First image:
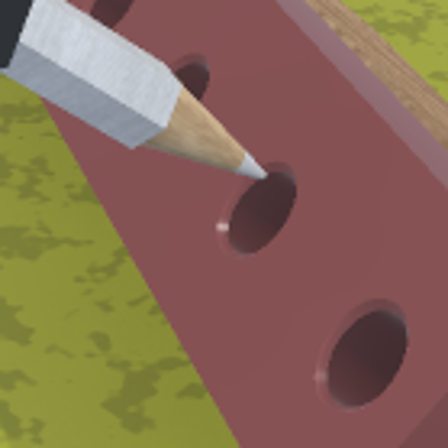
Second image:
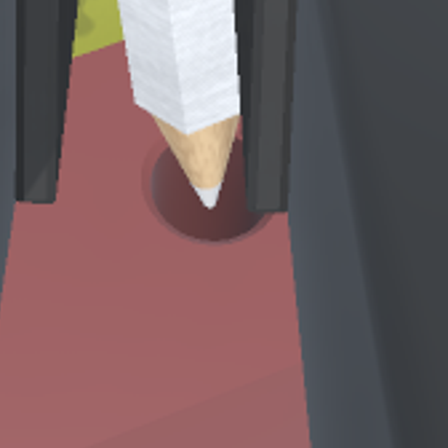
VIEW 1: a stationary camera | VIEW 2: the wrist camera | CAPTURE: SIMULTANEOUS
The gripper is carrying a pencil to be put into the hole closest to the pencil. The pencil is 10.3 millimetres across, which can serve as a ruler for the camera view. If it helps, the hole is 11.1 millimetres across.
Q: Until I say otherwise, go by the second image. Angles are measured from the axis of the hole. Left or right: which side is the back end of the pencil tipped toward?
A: Left

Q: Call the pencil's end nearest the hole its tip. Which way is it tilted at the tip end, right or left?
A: right

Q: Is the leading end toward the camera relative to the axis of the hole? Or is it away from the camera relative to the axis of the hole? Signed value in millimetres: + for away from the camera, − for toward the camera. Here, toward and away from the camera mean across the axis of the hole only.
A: -4.5
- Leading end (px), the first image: [262, 175]
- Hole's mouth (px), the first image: [256, 209]
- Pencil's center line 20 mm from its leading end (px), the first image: [141, 102]
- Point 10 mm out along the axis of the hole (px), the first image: [199, 167]
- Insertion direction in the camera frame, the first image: [0.66, 0.55, 0.52]
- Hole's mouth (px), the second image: [211, 180]
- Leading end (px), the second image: [209, 202]
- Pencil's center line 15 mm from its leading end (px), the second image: [197, 106]
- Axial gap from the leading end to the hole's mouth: 4.0 mm
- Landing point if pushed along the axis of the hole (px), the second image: [208, 225]
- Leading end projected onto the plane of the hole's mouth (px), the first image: [285, 192]

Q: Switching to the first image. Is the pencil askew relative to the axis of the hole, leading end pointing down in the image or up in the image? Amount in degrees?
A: 4 degrees up
